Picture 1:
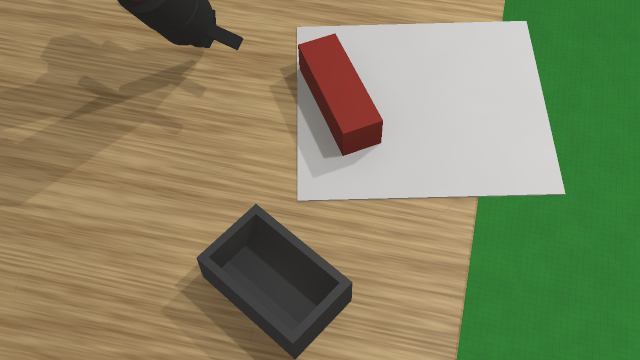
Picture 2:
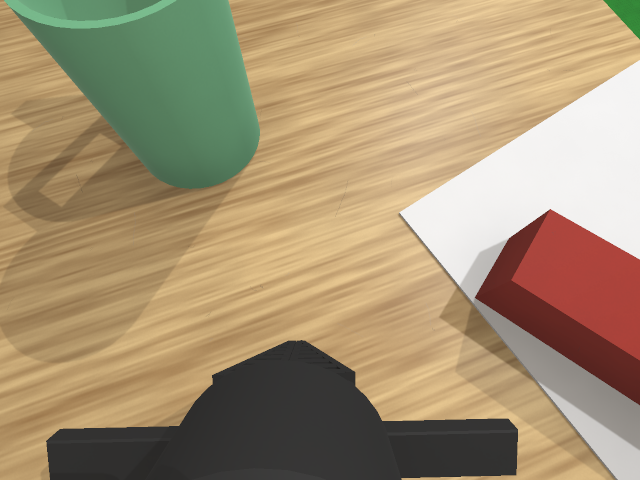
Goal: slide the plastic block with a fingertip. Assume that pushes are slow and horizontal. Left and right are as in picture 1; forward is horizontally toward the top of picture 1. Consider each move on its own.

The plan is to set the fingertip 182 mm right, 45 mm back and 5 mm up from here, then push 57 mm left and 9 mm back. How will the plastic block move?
It slides, and turns counterclockwise by about 35° (seen from above).

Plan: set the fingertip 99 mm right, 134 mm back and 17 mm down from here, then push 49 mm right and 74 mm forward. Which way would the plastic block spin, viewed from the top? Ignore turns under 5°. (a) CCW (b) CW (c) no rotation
a

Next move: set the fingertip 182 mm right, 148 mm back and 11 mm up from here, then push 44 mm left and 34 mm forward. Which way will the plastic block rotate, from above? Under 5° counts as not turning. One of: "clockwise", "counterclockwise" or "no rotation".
clockwise

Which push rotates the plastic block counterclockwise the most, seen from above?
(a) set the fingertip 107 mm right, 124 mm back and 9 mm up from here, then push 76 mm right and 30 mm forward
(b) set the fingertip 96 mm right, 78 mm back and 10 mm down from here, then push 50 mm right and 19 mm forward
(a)

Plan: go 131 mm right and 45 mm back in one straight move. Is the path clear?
No.

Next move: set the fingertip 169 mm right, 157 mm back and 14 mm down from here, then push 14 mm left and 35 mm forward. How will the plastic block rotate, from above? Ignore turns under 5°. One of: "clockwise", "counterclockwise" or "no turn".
no turn

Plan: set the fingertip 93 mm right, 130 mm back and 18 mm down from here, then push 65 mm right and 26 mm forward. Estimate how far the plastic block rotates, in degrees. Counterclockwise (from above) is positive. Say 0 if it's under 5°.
26

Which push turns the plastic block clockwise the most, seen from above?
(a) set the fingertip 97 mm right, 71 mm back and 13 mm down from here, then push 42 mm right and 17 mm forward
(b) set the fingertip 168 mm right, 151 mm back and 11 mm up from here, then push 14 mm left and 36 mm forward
(a)
